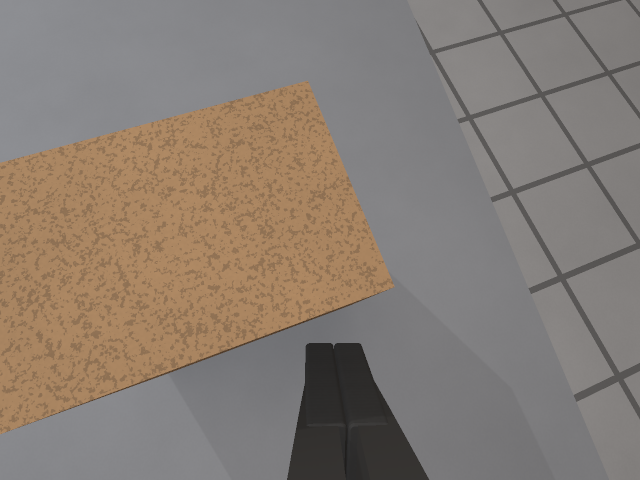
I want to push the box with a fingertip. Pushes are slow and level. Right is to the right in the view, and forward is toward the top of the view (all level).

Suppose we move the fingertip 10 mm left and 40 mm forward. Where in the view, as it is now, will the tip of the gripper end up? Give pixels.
[307, 259]

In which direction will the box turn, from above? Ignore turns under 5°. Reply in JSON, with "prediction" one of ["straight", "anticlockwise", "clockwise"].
{"prediction": "anticlockwise"}

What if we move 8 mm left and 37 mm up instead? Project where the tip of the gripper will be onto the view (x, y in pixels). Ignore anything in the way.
[313, 386]

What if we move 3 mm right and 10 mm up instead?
[343, 370]
